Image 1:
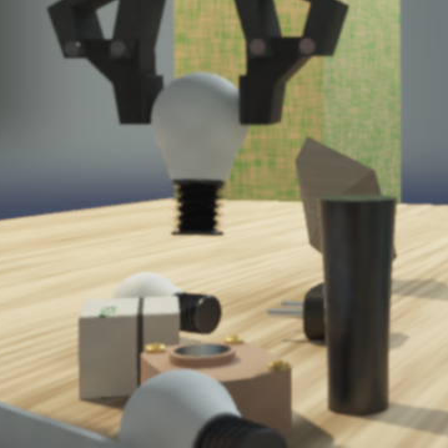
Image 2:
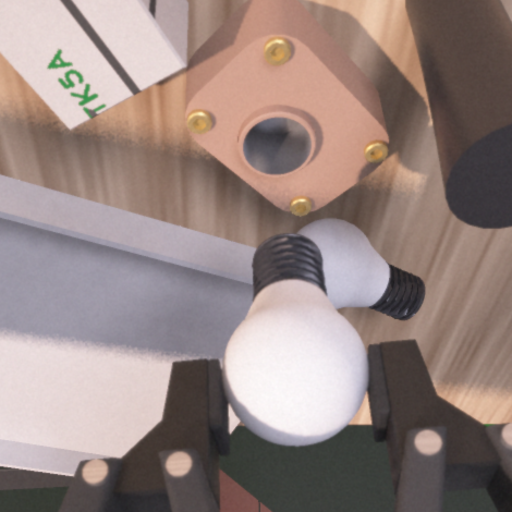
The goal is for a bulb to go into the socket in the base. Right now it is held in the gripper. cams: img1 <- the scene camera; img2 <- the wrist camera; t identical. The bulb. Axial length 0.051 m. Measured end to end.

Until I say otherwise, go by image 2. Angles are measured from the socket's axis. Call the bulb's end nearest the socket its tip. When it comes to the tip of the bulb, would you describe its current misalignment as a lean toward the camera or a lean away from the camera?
Away
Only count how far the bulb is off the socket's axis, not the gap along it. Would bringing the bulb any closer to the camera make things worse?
No
